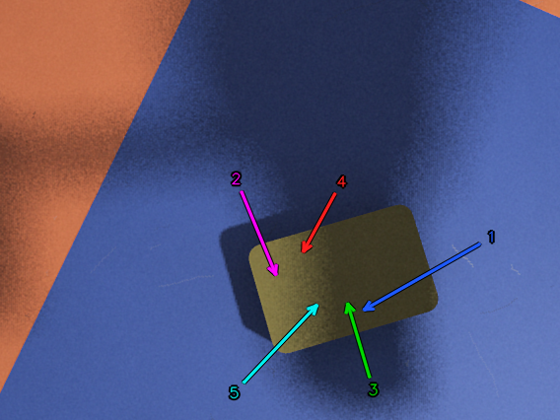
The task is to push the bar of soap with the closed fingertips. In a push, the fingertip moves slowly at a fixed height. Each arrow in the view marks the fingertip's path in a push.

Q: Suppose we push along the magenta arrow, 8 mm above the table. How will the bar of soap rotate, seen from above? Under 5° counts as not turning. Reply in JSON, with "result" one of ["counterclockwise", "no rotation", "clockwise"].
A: {"result": "counterclockwise"}
